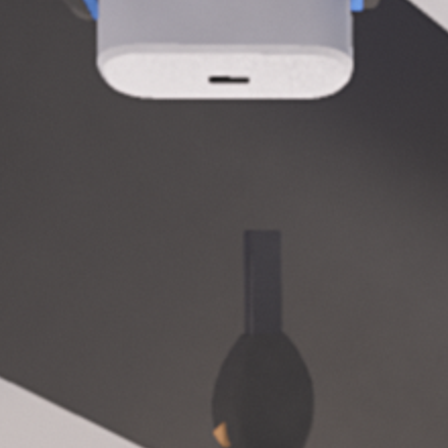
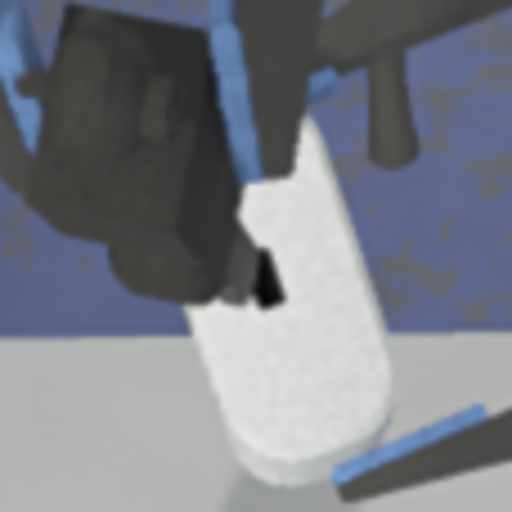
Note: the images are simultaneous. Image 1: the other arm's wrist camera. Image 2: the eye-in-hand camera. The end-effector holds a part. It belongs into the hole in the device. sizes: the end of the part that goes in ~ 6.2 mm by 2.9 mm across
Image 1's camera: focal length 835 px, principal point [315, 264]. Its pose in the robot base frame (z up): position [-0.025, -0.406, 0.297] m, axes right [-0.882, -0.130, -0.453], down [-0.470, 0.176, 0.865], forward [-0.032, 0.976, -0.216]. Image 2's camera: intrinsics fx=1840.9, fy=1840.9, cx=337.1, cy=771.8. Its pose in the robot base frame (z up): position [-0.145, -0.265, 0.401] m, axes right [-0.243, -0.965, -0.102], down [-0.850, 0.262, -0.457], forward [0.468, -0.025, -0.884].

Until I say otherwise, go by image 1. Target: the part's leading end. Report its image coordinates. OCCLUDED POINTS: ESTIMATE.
[262, 230]

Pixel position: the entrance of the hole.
[228, 80]

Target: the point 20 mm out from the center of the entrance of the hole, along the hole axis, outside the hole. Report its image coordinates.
[229, 198]

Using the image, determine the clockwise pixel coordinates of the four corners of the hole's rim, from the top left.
[208, 76], [248, 76], [248, 84], [209, 83]

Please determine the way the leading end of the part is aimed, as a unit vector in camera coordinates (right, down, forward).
[-0.01, -1.00, 0.03]

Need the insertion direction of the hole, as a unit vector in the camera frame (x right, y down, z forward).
[-0.02, -0.98, 0.17]

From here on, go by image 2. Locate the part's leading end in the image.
[241, 275]

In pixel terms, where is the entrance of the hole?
[263, 278]

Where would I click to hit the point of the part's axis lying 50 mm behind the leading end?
[120, 118]

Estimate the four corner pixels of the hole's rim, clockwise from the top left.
[240, 255], [267, 246], [286, 302], [259, 311]

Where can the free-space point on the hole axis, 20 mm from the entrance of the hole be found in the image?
[260, 225]

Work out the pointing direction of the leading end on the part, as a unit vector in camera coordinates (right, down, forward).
[0.12, -0.05, 0.99]

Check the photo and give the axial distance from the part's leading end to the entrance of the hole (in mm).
24.4 mm

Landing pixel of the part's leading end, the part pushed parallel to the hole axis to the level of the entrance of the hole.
[246, 335]

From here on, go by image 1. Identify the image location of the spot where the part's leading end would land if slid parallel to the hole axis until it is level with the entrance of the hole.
[260, 89]

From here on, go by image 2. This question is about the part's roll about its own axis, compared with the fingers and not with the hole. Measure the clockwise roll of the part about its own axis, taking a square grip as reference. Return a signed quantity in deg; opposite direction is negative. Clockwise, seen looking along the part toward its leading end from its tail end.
16

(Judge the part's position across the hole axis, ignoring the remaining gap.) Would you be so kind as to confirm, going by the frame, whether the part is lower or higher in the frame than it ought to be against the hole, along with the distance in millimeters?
Lower, 6.2 mm

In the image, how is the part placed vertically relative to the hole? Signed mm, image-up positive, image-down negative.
-6.2 mm

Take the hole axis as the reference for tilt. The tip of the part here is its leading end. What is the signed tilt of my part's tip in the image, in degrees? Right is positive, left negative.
8°

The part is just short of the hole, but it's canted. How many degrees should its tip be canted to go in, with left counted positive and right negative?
+8°

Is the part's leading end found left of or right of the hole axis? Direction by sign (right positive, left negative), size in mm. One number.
-1.9

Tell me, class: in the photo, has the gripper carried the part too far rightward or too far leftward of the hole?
It has carried it too far leftward.

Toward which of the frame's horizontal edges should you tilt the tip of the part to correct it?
Toward the bottom edge

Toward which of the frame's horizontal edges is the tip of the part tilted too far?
Toward the top edge

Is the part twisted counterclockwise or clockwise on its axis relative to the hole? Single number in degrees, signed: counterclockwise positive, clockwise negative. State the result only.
-32
